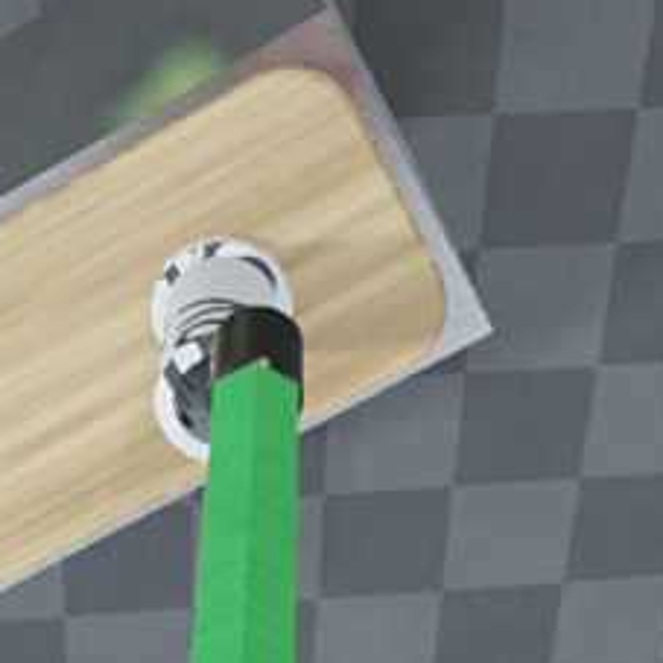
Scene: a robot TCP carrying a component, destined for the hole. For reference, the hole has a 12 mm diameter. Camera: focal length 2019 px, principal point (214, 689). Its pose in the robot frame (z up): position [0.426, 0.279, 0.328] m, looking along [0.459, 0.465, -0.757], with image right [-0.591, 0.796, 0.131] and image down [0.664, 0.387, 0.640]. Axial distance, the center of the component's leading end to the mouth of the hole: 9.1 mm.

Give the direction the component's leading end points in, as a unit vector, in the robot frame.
[-0.07, 0.16, -0.98]

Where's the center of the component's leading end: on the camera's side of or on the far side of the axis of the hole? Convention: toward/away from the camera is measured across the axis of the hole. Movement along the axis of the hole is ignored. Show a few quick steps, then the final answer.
Leading end at (258, 342), hole at (220, 401)
Gap along the axis ≈ 9.1 mm
Pushed straight in, it lands at (257, 321)
Its miss has a component of 79.1 px towards the camera
Scale that way ≈ 7.77 px/mm
Offset = 79.1 / 7.77 = 10.2 mm
Answer: camera's side

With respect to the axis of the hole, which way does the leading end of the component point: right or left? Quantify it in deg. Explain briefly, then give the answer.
Leading end at (258, 342)
50 mm back along its center line: (246, 582)
If it were straight, that would be at (264, 485)
The difference has a component of 17.4 px left
At about 10.11 px/mm, that's 17.4 / 10.11 = 1.7 mm
Its tail end leans asin(1.7 / 50) = 2° that way, so its leading end points right
Answer: 2 degrees right

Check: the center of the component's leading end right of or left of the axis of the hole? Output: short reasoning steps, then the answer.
Leading end at (258, 342), hole at (220, 401)
Gap along the axis ≈ 9.1 mm
Pushed straight in, it lands at (257, 321)
Its miss has a component of 38.2 px right
Scale that way ≈ 8.0 px/mm
Offset = 38.2 / 8.0 = 4.8 mm
Answer: right

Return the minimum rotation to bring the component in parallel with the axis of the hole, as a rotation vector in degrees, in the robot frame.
[6, -11, -2]

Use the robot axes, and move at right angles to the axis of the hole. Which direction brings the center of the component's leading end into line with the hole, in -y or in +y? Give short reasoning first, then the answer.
Move right ≈ -4.8 mm, along [-0.60, 0.79, 0.14]
Move away from the camera ≈ 10.2 mm, along [0.79, 0.56, 0.25]
y: -4.8 × 0.79 + 10.2 × 0.56 = 1.9 mm
Answer: +y

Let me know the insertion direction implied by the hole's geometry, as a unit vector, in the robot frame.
[0.12, 0.26, -0.96]

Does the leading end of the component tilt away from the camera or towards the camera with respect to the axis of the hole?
towards

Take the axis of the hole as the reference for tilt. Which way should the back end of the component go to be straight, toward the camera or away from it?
Toward the camera, by 12°.

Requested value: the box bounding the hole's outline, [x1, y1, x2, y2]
[173, 355, 267, 446]

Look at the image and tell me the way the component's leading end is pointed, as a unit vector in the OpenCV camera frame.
[0.04, -0.62, 0.79]

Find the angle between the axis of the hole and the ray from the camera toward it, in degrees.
18

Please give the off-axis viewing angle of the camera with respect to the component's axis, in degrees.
28
